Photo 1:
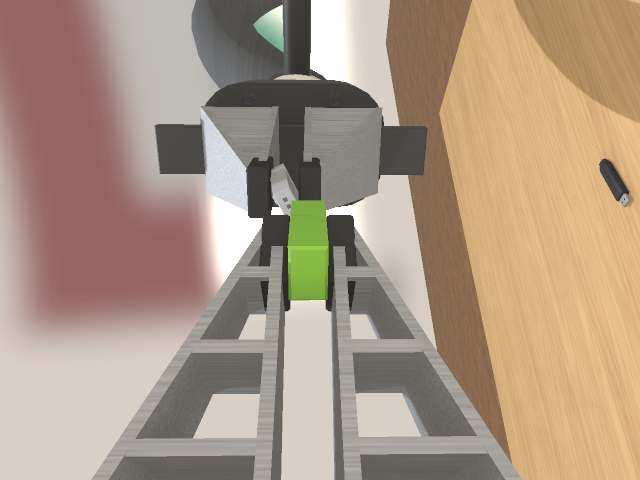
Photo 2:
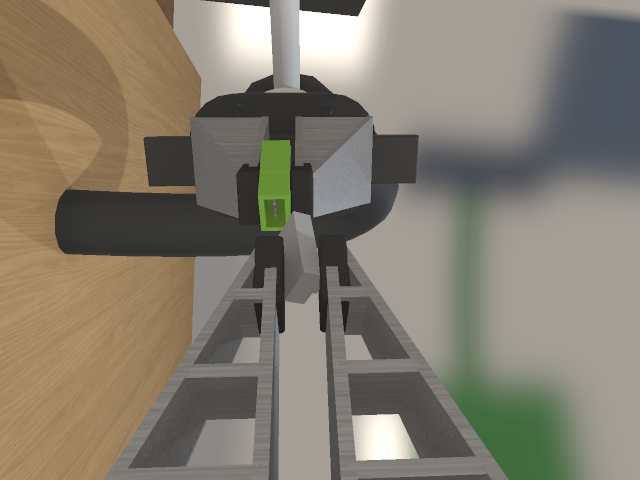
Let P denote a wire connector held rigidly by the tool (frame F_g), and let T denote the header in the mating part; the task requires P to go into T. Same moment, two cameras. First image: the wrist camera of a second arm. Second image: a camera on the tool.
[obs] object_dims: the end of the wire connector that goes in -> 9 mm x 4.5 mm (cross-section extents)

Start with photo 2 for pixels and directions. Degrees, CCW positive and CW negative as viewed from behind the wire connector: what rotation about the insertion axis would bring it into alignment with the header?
25.8°
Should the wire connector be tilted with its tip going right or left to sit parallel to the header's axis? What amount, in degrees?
right, 6.6°
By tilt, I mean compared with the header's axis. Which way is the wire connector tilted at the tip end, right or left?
Left
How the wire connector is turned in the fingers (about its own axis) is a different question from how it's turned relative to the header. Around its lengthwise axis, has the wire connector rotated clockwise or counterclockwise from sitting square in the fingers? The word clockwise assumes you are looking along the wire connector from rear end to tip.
clockwise
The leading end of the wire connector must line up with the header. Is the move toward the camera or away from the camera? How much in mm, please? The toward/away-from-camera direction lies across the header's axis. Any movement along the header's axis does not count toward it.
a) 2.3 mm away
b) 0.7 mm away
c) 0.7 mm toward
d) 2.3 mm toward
a
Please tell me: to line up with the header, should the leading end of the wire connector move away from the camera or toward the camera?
away
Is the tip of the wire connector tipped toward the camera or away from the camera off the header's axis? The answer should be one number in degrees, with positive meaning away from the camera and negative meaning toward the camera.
-1.5
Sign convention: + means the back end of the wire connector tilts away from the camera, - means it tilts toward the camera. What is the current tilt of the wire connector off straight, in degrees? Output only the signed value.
+1.5
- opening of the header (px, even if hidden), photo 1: (308, 224)
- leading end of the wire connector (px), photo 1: (289, 206)
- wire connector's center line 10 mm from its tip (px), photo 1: (286, 193)
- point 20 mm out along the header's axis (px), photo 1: (308, 194)
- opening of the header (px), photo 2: (275, 213)
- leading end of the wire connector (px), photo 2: (293, 224)
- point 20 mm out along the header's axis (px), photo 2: (272, 274)
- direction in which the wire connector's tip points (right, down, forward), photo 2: [-0.15, -0.74, 0.66]
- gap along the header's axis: 6.3 mm
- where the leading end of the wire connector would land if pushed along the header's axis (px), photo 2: (293, 207)
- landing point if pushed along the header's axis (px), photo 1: (288, 216)
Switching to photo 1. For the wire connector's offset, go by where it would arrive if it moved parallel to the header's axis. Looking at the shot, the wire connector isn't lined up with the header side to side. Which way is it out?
Left
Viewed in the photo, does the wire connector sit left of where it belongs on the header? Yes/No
Yes
